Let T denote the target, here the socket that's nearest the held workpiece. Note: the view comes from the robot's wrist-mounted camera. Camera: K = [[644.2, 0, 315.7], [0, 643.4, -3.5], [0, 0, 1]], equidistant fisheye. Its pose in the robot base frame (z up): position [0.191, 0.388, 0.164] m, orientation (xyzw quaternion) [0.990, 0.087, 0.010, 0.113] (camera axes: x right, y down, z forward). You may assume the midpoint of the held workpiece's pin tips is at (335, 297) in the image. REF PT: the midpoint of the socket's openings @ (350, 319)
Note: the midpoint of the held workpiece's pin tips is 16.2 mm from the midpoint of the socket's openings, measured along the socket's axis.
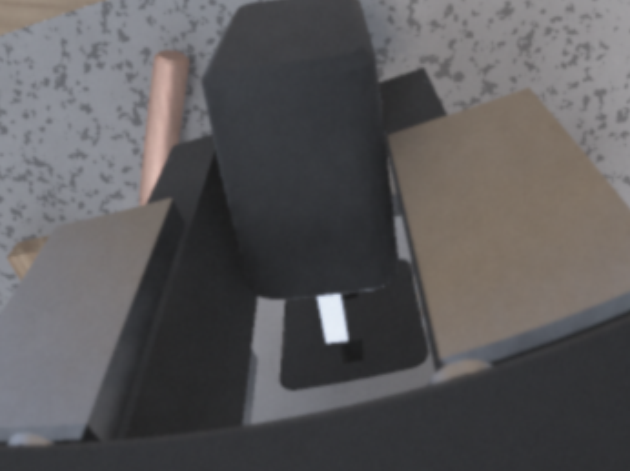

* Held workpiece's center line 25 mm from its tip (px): (318, 196)
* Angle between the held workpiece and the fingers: 90°
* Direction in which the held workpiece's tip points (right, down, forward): [0.14, 0.96, 0.22]
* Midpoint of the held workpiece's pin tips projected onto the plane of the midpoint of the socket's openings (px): (353, 349)
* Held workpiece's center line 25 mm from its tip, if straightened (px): (303, 199)
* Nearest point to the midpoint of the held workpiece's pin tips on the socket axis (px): (332, 267)
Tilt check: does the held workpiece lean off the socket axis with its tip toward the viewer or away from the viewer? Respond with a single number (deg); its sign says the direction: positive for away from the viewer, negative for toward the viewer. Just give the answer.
1
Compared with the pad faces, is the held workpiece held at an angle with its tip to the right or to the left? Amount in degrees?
Left, 11°
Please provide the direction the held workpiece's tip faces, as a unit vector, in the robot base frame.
[0.31, -0.95, 0.00]
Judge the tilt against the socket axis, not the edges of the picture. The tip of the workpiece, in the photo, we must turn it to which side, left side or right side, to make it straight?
right
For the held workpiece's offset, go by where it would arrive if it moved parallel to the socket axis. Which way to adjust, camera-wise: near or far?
Far.
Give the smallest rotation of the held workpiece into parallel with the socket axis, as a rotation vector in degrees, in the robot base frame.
[0, 0, 7]
